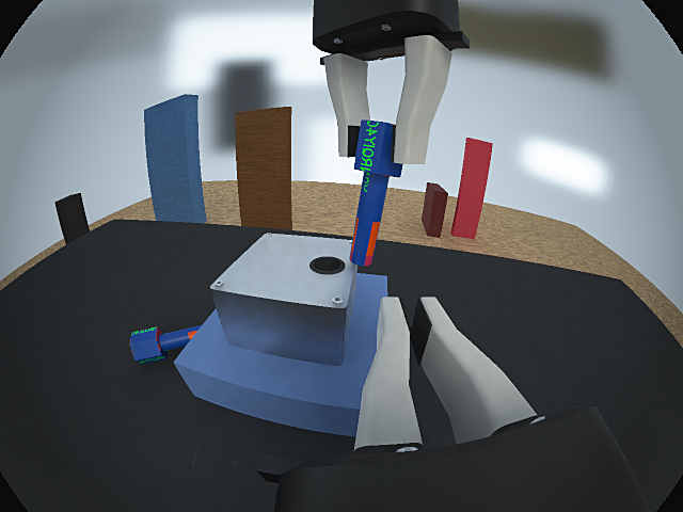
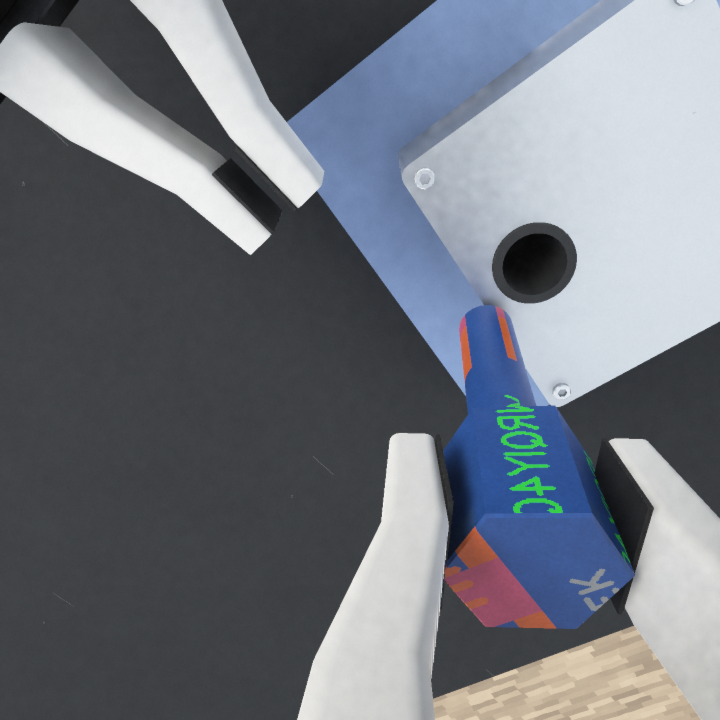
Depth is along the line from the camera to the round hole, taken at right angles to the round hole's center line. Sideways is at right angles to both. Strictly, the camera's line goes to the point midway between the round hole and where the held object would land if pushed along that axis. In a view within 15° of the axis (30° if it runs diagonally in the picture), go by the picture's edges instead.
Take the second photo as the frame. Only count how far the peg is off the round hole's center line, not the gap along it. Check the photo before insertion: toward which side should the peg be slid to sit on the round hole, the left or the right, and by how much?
The right, 21.6 mm
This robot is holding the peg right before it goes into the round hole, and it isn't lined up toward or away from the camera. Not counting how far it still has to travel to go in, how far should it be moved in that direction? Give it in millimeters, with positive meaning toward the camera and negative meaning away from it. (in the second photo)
+9.7 mm
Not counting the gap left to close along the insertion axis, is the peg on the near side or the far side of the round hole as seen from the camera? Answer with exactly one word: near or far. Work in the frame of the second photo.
far
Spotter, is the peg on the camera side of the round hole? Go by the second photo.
No
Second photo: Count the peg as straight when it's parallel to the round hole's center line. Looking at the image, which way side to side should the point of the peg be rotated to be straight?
Left
